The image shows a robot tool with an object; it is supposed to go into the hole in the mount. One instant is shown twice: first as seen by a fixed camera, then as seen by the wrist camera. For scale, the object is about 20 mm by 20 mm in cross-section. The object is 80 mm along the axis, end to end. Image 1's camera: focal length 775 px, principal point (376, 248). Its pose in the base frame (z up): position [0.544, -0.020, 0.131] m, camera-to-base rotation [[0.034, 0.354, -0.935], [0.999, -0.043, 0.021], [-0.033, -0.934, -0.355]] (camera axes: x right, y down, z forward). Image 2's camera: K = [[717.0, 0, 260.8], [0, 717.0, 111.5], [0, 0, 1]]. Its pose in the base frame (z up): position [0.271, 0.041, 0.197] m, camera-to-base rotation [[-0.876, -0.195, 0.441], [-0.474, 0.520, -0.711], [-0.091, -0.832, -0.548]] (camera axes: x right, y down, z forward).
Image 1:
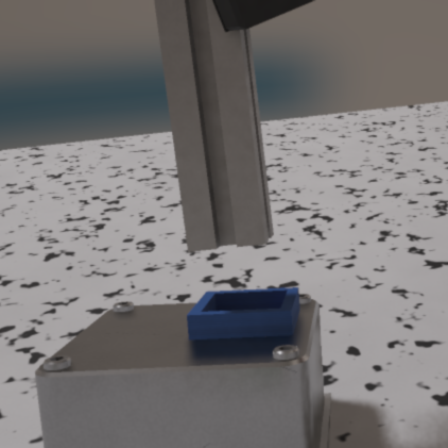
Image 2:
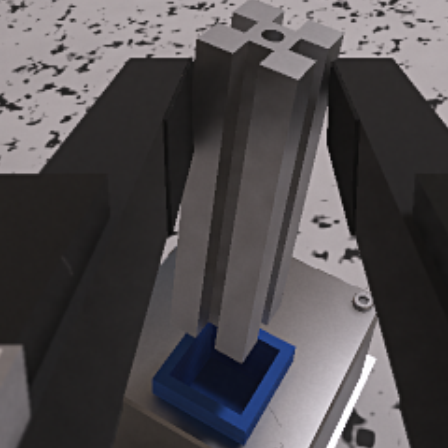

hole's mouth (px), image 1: (246, 300)
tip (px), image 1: (232, 243)
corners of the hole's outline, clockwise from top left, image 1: (214, 293), (287, 290), (280, 308), (200, 311)
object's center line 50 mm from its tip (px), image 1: (209, 53)
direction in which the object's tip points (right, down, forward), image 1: [0.10, 0.99, 0.14]
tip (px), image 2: (226, 314)
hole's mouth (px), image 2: (225, 362)
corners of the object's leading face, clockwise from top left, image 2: (213, 270), (280, 305), (241, 363), (169, 323)
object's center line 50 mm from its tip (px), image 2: (252, 160)
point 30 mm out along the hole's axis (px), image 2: (231, 289)
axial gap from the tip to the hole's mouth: 16.4 mm
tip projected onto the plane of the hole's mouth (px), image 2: (223, 352)
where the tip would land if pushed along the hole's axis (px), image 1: (237, 302)

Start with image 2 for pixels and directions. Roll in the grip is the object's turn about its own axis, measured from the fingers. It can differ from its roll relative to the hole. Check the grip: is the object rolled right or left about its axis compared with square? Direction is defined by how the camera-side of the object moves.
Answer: left

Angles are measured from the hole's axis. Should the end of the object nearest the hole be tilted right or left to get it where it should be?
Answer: right

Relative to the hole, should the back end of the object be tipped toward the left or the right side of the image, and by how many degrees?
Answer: Toward the left side, 3.4 degrees

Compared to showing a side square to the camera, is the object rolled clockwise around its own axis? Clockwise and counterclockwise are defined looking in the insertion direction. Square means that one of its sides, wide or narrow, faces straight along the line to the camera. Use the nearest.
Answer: yes

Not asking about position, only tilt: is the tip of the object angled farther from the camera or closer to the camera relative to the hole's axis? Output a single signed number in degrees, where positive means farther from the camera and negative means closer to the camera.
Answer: -2.0

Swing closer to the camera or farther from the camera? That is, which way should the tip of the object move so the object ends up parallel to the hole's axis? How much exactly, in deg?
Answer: farther, 2.0 degrees

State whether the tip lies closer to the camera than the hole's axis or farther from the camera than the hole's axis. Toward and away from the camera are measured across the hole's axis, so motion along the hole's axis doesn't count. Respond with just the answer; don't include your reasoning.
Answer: farther

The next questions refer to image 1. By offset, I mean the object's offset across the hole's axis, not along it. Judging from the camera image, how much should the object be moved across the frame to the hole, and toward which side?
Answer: 2.5 mm toward the right

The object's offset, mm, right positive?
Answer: -2.5 mm
